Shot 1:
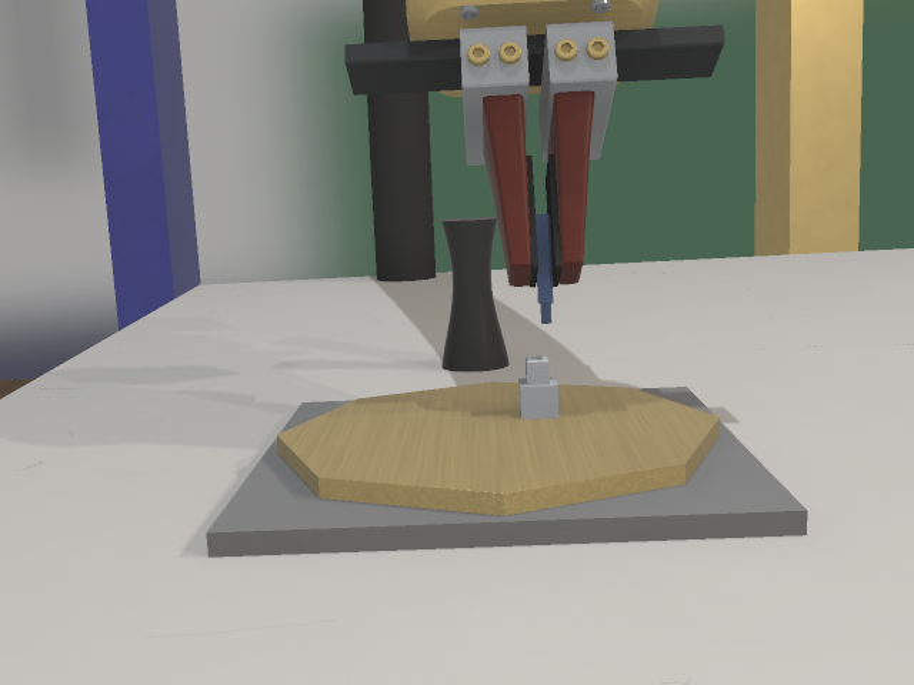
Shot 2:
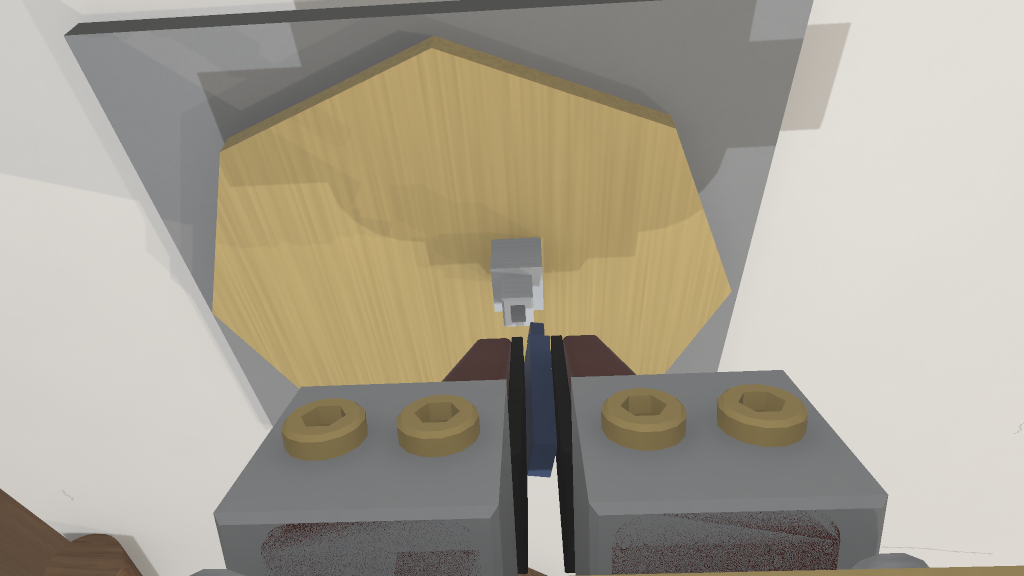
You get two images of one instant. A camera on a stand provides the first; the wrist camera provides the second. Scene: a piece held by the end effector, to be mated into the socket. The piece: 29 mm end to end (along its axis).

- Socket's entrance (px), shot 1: (536, 357)
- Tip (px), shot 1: (546, 323)
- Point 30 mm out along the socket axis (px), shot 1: (533, 243)
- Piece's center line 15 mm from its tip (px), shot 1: (544, 266)
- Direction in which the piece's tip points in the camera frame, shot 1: [0.03, 1.00, 0.00]
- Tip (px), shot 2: (535, 331)
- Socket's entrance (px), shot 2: (518, 313)
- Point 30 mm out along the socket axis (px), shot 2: (520, 455)
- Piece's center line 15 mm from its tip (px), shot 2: (538, 391)
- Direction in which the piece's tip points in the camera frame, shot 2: [0.00, -0.55, 0.83]
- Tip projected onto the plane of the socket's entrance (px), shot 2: (533, 297)
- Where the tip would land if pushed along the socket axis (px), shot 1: (547, 354)

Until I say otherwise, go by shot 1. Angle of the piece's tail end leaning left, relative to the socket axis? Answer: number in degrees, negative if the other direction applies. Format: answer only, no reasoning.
+0.1

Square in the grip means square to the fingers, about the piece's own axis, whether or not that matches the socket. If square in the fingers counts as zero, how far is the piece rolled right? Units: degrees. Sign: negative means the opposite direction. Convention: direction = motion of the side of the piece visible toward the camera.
-10.1

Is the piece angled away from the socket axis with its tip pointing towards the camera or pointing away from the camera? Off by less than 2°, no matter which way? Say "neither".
Towards

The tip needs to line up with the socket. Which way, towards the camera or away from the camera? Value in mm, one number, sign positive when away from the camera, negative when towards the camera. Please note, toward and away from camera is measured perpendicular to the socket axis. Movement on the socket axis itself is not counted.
-4.3

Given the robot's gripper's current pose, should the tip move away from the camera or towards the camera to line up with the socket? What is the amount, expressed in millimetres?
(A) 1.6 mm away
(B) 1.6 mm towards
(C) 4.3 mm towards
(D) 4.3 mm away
C

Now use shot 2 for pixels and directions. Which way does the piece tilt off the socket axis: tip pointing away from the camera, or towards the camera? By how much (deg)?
10.1° away

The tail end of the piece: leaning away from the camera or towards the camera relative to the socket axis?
Towards
